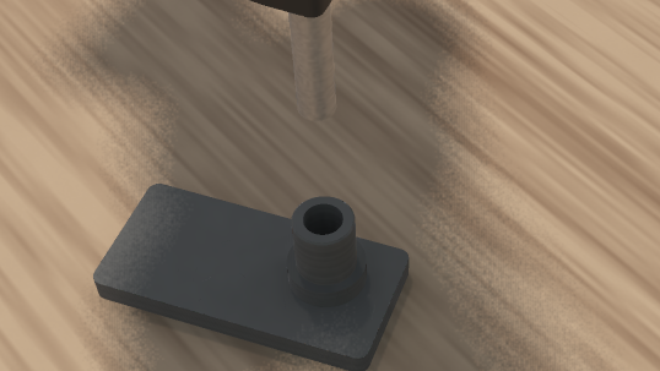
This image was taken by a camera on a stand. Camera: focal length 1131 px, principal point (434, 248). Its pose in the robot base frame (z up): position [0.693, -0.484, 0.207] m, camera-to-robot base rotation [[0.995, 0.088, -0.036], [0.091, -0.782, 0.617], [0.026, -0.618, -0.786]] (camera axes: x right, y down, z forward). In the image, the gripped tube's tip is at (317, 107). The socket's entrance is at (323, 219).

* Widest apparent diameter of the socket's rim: 40 px
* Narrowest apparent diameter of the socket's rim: 31 px
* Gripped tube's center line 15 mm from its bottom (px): (312, 44)
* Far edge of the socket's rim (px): (321, 204)
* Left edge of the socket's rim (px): (302, 220)
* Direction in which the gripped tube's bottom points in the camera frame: [-0.03, 0.62, 0.79]
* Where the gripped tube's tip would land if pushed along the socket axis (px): (326, 230)
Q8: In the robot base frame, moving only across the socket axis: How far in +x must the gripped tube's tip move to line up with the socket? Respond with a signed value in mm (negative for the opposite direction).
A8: -1.2
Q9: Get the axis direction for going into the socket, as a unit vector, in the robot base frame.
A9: [0.00, 0.00, -1.00]
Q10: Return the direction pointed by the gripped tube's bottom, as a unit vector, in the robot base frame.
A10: [0.00, 0.00, -1.00]
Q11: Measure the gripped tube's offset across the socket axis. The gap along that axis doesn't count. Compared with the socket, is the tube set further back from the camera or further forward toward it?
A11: Further forward
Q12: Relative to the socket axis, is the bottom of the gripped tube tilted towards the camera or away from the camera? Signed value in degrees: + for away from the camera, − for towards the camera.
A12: 0
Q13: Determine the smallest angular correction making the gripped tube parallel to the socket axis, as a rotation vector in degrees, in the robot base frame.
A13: [0, 0, 0]
